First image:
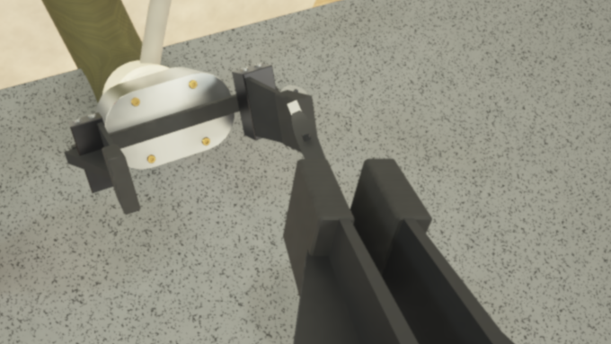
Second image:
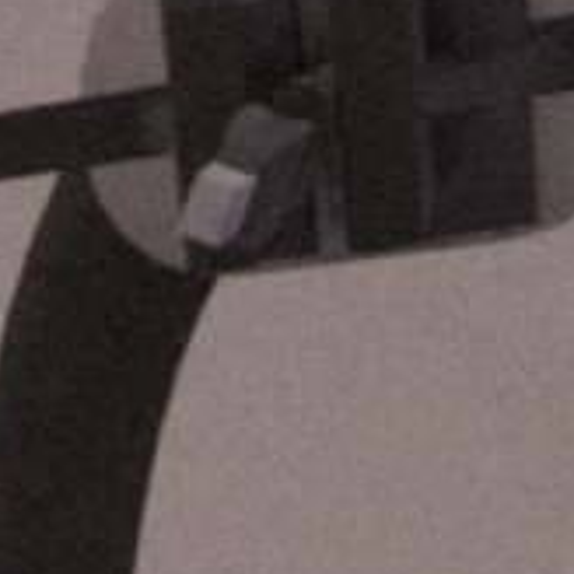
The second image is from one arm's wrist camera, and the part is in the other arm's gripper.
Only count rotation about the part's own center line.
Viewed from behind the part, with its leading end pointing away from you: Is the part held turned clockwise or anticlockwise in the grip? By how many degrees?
27.3° anticlockwise
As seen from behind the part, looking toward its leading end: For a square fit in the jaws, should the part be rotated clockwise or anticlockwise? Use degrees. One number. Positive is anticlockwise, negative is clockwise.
-27.3
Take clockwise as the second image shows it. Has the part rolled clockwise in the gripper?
yes
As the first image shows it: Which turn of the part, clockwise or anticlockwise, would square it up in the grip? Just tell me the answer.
clockwise
